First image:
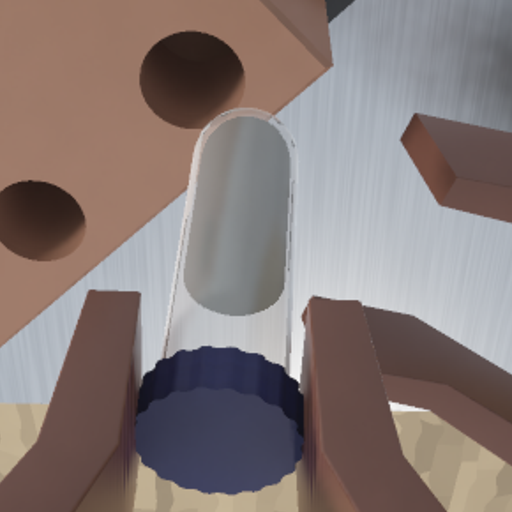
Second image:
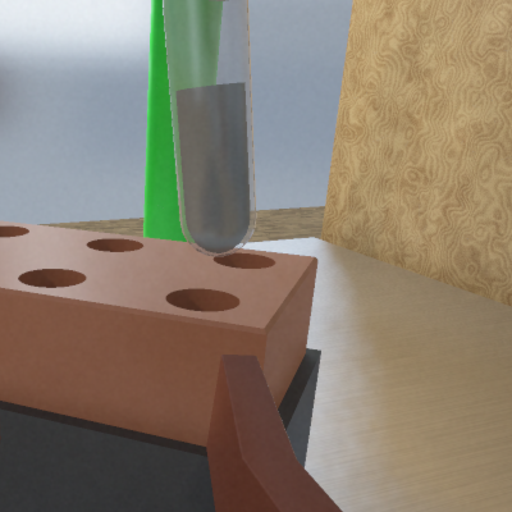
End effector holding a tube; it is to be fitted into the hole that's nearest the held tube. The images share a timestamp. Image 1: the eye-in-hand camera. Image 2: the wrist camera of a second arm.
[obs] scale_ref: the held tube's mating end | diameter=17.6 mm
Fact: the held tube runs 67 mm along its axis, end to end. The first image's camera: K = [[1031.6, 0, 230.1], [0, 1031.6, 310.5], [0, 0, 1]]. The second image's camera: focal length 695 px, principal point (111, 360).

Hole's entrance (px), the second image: (202, 299)
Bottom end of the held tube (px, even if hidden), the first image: (248, 131)
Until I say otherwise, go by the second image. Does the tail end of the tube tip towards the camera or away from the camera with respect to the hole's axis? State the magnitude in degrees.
1° towards
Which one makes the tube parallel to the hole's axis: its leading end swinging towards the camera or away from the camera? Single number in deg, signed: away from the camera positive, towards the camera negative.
-1
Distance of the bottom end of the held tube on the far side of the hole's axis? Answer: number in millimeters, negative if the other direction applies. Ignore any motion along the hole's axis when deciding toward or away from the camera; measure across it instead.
-10
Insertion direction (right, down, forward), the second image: [-0.02, 0.92, 0.39]
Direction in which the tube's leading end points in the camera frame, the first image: [0.07, -0.71, 0.70]
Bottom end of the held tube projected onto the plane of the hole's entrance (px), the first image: (249, 93)
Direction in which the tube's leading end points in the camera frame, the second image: [0.12, 0.91, 0.39]
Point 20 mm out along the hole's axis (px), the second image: (208, 222)
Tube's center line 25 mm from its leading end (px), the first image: (239, 225)
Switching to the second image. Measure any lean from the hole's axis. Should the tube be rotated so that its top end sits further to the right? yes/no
yes
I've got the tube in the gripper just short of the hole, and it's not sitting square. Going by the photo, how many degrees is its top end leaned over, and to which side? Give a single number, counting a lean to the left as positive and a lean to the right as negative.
8°
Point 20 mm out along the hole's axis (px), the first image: (186, 134)
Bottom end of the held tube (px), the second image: (220, 254)
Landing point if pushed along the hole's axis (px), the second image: (215, 312)
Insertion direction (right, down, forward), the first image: [0.02, -0.61, 0.79]
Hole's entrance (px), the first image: (192, 81)
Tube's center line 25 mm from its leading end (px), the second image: (213, 146)
